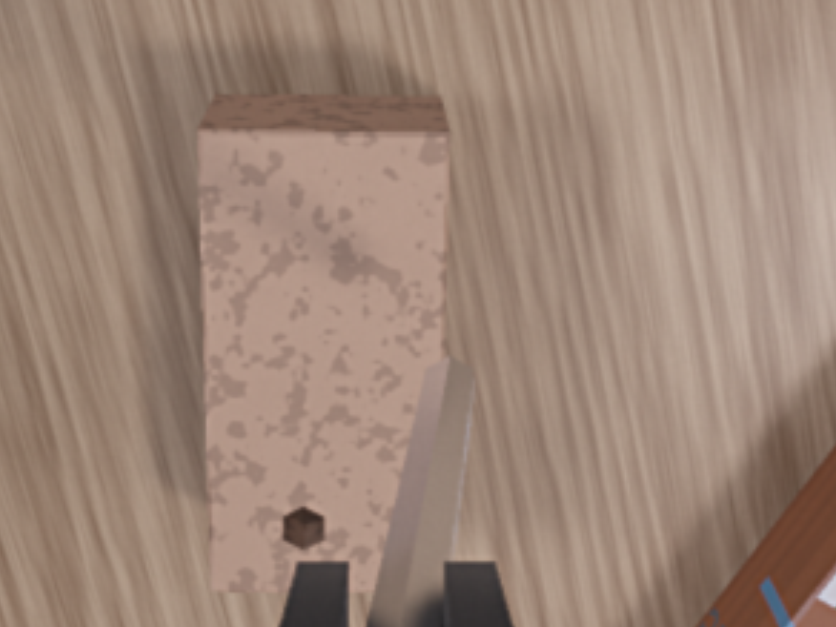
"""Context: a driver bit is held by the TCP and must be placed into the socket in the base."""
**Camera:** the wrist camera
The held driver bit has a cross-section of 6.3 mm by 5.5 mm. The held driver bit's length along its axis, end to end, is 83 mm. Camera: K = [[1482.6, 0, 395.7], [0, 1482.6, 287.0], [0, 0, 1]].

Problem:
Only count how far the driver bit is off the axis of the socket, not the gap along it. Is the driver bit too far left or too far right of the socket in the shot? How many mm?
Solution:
Right, 18.2 mm
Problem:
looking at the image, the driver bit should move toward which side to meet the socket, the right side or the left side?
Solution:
the left side
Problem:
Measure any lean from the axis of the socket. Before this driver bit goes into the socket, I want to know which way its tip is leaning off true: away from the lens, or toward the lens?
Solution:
Away from the lens
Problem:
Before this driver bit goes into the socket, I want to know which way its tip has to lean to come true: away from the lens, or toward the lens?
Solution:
Toward the lens
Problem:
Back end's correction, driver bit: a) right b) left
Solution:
a
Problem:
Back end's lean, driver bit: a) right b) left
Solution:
b
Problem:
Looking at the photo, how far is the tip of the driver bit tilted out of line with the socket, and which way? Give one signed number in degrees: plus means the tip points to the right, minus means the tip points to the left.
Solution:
6.2°
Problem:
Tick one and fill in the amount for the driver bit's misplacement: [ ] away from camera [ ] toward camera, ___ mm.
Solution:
Toward camera, 30.9 mm
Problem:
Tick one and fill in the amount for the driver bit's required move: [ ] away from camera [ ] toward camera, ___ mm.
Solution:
Away from camera, 30.9 mm
